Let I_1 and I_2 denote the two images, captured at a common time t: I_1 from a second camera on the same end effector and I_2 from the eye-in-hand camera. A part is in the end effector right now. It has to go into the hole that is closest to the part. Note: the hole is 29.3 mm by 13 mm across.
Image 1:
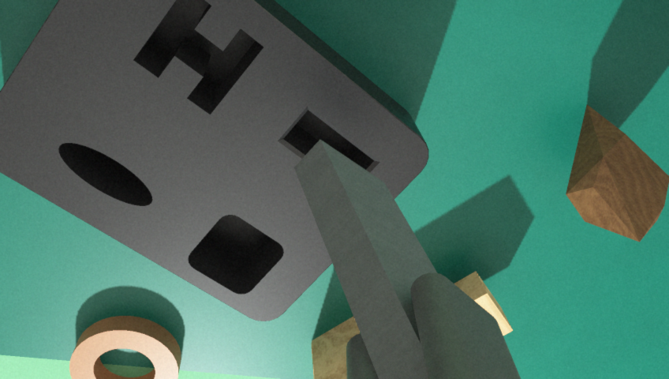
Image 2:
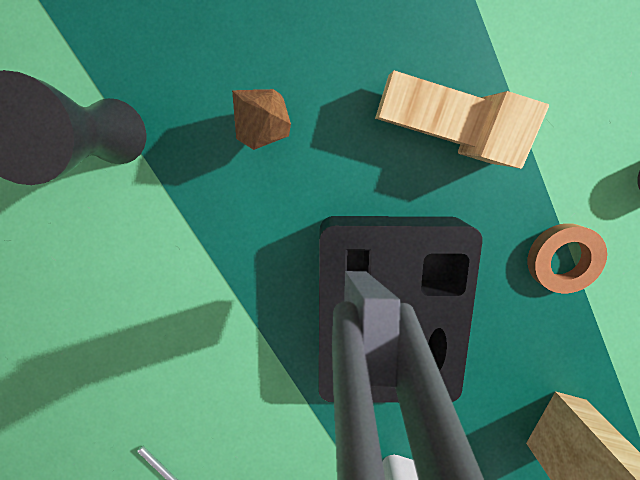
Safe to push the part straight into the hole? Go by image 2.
No. Swing the part's tail end 4° to the left and 14° further from the camera, pivoting on its leading end. Shift the part 4.5 mm to the right and 1.1 mm nearer to the camera. Then push it straight in.
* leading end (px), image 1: [340, 174]
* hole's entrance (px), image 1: [329, 151]
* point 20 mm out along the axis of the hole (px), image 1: [335, 178]
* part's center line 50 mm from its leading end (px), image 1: [402, 299]
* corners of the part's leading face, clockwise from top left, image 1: [319, 138], [384, 182], [359, 207], [293, 167]
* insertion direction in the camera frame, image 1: [-0.09, -0.46, 0.88]
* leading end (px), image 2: [354, 297]
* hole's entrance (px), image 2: [357, 274]
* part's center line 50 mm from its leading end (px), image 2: [367, 320]
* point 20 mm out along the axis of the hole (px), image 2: [361, 288]
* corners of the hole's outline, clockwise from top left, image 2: [347, 251], [369, 251], [367, 297], [346, 296]
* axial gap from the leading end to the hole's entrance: 27.0 mm
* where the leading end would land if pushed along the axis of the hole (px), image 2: [350, 277]
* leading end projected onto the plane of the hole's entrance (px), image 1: [332, 138]
